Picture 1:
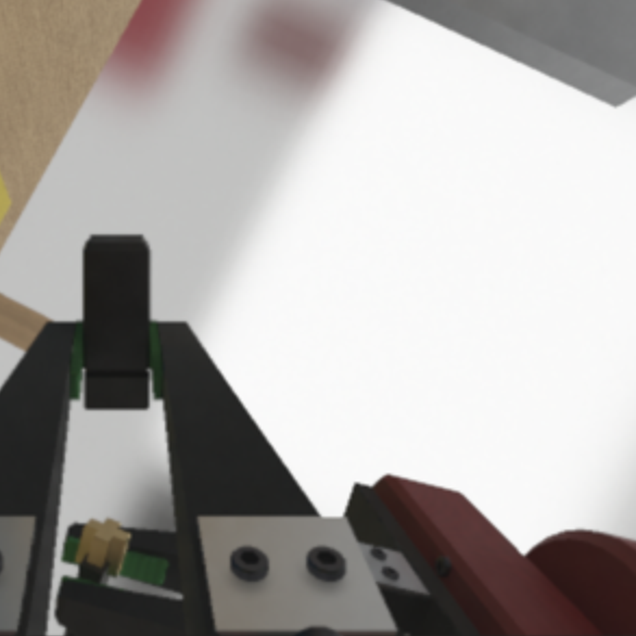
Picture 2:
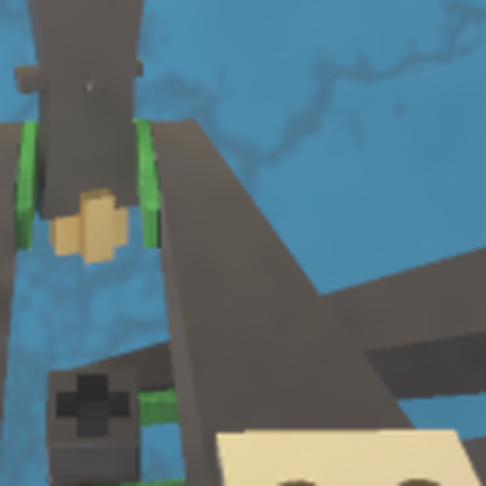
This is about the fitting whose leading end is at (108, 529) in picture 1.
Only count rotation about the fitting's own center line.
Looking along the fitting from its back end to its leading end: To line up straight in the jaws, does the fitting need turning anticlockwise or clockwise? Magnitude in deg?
16.9° clockwise
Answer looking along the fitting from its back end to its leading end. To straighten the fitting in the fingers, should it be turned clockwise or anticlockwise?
clockwise
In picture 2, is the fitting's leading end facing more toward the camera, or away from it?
away
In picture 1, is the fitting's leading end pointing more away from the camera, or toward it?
toward
